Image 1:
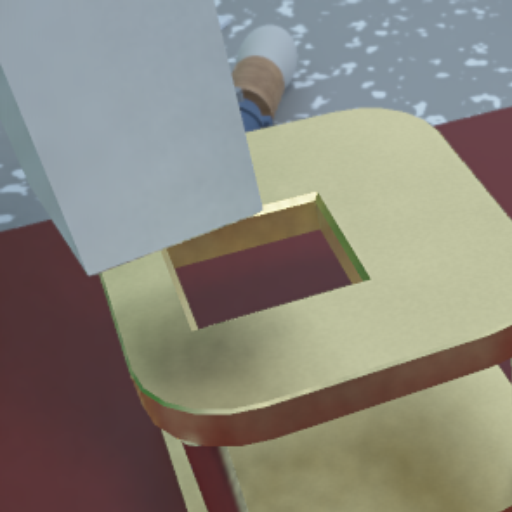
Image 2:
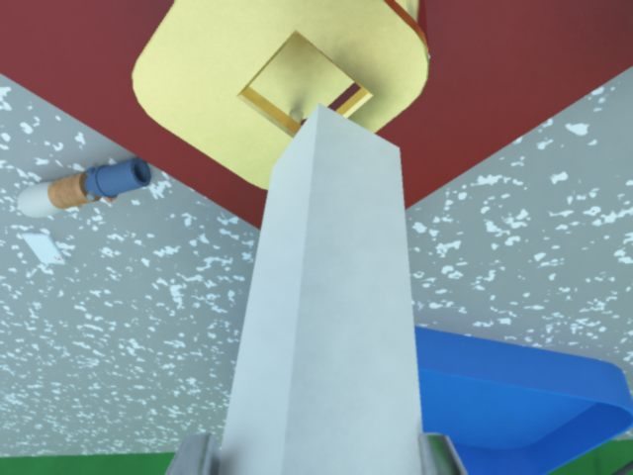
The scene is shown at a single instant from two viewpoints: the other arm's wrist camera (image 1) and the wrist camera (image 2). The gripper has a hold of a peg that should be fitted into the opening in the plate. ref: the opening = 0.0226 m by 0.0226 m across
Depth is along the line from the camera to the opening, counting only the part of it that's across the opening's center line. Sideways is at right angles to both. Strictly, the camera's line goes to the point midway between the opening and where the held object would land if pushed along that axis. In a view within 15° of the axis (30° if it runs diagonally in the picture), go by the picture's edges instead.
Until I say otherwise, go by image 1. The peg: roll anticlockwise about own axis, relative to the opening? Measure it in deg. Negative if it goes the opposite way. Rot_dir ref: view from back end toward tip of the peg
+10

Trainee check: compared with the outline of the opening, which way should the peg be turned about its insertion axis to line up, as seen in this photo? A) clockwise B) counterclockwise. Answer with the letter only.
A

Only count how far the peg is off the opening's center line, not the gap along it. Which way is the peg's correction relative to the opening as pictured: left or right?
Right

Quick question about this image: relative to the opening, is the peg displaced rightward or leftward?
It's displaced leftward.

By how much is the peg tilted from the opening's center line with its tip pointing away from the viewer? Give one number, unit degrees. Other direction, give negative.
+3
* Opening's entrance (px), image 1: [259, 255]
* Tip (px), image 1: [146, 202]
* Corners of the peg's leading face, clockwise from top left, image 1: [40, 190], [190, 140], [254, 215], [96, 274]
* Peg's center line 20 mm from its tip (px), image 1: [98, 59]
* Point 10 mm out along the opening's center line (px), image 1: [244, 194]
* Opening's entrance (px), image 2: [303, 96]
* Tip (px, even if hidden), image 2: [334, 155]
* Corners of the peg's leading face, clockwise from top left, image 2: [320, 105], [393, 146], [346, 198], [278, 164]
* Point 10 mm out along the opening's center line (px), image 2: [298, 120]
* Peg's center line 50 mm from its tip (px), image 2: [324, 331]
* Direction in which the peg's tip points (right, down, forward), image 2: [0.06, -0.73, 0.68]
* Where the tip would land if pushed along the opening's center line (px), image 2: [337, 125]
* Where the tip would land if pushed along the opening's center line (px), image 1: [171, 277]
